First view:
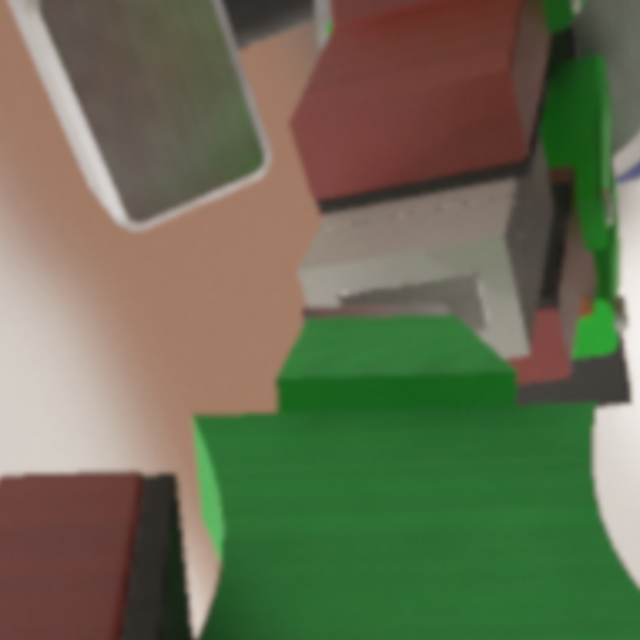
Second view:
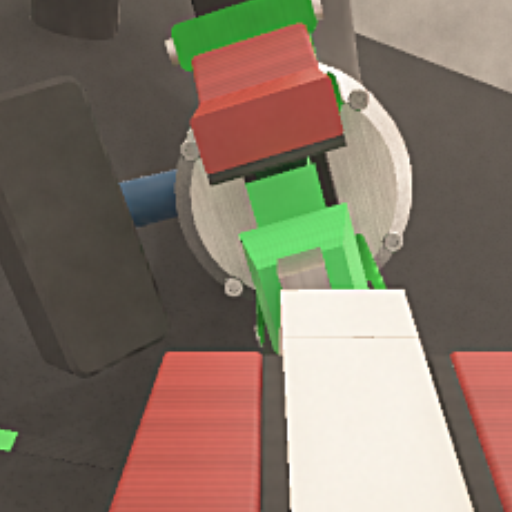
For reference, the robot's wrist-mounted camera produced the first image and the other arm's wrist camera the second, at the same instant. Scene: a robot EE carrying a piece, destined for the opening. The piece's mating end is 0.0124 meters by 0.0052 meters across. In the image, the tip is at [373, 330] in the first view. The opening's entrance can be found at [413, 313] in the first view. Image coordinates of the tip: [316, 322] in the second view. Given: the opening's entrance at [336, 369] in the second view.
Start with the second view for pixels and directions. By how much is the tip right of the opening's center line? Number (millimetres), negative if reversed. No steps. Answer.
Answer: -2

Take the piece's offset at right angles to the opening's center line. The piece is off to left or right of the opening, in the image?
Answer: Left

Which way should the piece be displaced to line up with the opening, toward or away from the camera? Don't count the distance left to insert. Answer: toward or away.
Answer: away

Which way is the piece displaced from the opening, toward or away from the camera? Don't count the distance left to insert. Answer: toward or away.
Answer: toward

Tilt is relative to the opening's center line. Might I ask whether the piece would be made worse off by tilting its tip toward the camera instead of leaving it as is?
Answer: Yes

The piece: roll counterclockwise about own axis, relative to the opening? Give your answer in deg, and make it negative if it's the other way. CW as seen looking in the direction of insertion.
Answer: -16.3
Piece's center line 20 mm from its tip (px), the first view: [394, 460]
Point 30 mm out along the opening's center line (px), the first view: [344, 524]
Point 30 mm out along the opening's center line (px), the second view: [317, 240]
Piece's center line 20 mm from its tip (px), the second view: [308, 279]
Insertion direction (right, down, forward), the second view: [0.01, 0.58, -0.82]
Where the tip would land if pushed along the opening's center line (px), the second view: [319, 352]
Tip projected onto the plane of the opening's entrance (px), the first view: [385, 298]
